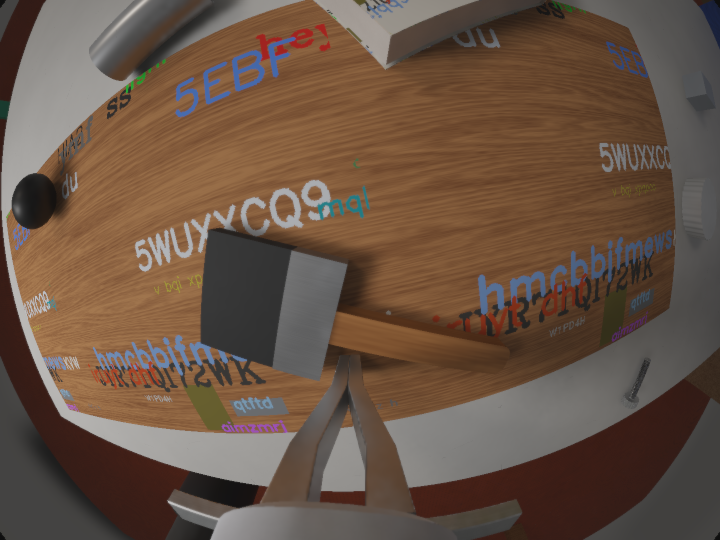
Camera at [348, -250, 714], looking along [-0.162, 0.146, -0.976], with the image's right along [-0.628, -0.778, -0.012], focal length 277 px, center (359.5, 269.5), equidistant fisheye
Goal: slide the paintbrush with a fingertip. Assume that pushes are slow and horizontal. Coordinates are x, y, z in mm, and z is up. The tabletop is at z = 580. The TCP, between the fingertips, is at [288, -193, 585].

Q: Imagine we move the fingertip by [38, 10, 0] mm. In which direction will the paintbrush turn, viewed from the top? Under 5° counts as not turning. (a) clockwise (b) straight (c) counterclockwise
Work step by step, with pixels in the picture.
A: The push goes from [350, 366] to [289, 325].
In the picture, it goes mostly left.
The center of mass is at [319, 319].
The push's line passes below the center of mass.
Pushing left, below the center of mass, turns it clockwise.
Answer: a
